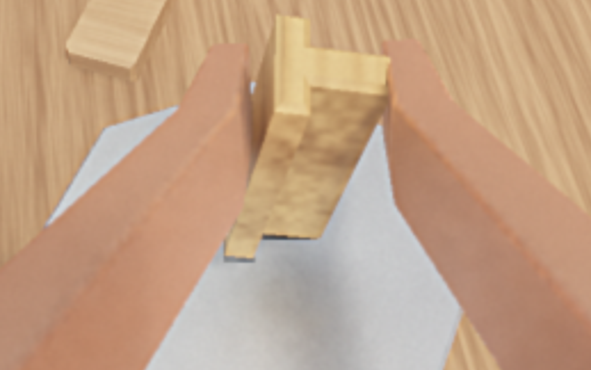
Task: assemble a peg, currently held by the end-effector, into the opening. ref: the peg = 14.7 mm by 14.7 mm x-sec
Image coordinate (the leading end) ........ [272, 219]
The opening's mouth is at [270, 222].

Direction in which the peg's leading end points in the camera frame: [-0.22, 0.54, 0.81]
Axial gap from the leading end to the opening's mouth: 9.7 mm
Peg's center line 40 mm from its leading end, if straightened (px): [284, 52]
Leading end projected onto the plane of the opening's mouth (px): [270, 251]
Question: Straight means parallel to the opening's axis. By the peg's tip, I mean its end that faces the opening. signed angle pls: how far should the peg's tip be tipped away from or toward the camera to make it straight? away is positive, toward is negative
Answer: -3°
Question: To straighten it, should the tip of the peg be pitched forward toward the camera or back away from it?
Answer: The tip should be pitched forward toward the camera.
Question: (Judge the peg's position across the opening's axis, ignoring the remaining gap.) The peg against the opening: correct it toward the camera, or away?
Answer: away
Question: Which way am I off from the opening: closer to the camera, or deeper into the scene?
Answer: Closer to the camera.
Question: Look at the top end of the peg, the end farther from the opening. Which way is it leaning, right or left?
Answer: Right
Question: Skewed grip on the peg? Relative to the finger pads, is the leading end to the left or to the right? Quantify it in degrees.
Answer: Left, 14 degrees
